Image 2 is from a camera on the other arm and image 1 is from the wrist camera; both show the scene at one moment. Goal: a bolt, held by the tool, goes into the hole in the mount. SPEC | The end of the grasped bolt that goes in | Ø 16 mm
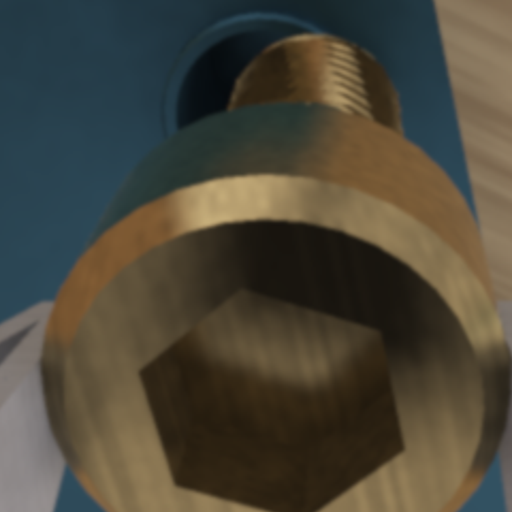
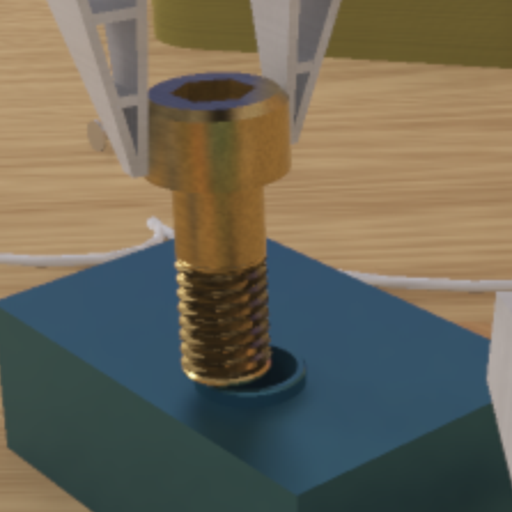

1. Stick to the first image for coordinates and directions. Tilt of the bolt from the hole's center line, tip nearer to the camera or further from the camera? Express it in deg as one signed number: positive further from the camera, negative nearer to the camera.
-2

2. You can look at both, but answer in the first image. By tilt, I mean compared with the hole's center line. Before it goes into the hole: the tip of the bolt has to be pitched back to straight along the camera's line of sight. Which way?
Away from the lens

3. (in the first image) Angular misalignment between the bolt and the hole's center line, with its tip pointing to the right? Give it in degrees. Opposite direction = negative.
0

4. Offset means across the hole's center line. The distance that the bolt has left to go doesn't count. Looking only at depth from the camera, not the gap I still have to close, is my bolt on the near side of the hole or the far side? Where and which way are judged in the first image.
It's on the near side.

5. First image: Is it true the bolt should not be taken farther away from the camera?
No

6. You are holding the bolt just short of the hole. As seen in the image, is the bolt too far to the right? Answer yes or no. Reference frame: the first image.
Yes

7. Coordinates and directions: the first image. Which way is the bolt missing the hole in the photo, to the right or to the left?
It's missing it to the right.
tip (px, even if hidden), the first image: (316, 113)
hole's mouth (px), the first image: (264, 118)
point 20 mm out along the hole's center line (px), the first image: (246, 189)
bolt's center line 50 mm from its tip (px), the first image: (274, 410)
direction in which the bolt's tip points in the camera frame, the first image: [0.00, -0.41, 0.91]
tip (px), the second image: (226, 367)
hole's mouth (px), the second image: (249, 365)
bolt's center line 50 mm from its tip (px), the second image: (212, 91)
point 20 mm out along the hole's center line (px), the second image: (245, 262)
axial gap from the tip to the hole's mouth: 1 mm
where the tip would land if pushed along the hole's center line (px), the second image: (226, 374)
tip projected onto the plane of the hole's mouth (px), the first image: (316, 109)
